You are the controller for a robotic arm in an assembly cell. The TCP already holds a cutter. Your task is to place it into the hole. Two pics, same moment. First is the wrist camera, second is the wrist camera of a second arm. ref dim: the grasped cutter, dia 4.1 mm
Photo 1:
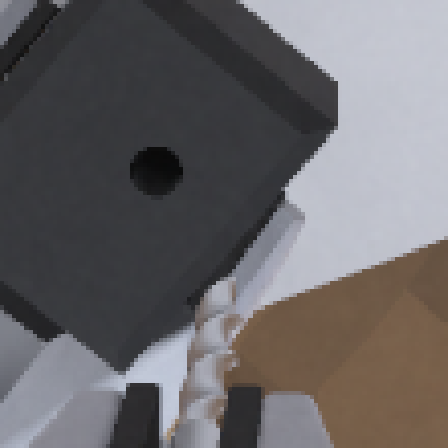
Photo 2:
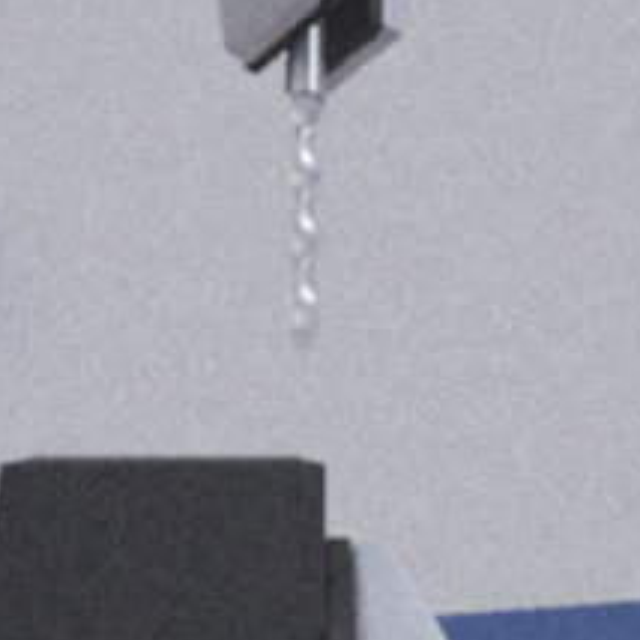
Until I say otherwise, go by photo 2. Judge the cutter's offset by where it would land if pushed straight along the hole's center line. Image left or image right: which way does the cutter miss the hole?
Image right
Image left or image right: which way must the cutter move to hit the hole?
Image left
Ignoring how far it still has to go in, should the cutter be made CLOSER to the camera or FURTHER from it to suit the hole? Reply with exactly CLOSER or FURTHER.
CLOSER
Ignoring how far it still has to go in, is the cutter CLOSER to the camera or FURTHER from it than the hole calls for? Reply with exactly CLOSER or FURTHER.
FURTHER
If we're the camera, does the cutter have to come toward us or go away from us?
toward us
